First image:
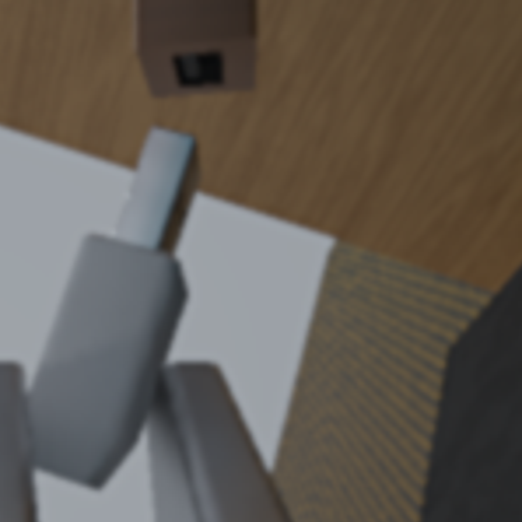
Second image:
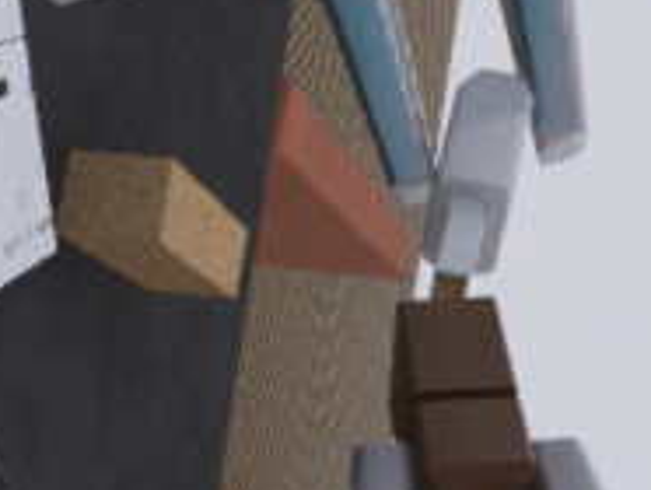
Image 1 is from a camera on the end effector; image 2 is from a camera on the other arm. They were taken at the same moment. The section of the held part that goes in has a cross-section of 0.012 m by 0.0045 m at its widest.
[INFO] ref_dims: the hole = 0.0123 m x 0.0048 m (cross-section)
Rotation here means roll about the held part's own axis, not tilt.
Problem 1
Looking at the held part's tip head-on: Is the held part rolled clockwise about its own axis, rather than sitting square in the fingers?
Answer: Yes
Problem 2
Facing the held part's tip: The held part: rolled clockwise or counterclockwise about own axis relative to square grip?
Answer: Clockwise
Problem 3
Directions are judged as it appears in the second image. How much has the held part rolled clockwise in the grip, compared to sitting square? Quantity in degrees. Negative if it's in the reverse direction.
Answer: 18.5
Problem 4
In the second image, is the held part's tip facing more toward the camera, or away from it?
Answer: Toward
